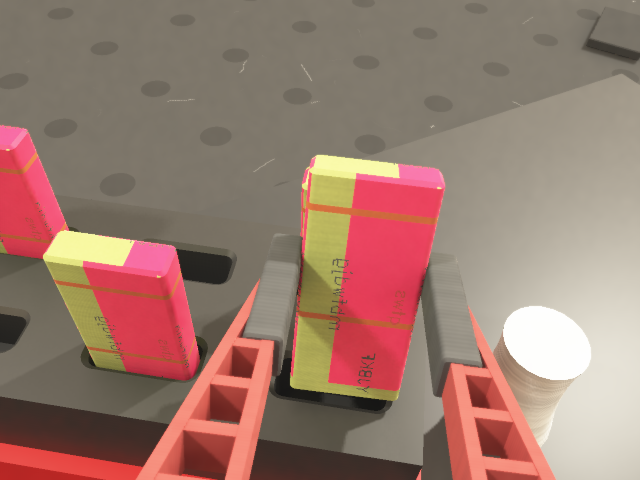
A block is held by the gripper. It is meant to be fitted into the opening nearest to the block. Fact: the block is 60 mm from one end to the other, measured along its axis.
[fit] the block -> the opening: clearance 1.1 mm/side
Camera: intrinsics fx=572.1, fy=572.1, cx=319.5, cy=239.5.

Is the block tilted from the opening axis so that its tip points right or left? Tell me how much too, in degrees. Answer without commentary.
left, 1 degree

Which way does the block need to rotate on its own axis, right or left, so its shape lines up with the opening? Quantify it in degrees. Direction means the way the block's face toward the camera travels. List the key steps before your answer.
Across its tip, its midline runs from [294, 378] to [393, 390]
Matched to the opening, that would run from [294, 376] to [393, 392]
So it's rolled about 3° right
Answer: left, 3 degrees

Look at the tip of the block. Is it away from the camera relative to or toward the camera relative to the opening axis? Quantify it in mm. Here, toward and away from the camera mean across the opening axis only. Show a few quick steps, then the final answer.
Tip at [343, 384], opening at [331, 380]
Gap along the axis ≈ 3.0 mm
Pushed straight in, it lands at [343, 389]
Its miss has a component of 7.3 px toward the camera
Scale that way ≈ 3.5 px/mm
Offset = 7.3 / 3.5 = 2.1 mm
Answer: toward, 2.1 mm

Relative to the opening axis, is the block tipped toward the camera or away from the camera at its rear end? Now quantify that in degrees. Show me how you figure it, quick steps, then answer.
Tip at [343, 384]
50 mm back along its center line: [370, 210]
If it were straight, that would be at [363, 256]
The difference has a component of 55.3 px away from the camera
At about 3.63 px/mm, that's 55.3 / 3.63 = 15.2 mm
Its rear end leans asin(15.2 / 50) = 18° that way, so its tip points toward the camera
Answer: away, 18 degrees
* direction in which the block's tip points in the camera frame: [-0.09, 0.86, 0.50]
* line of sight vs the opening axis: 28 degrees
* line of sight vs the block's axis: 46 degrees
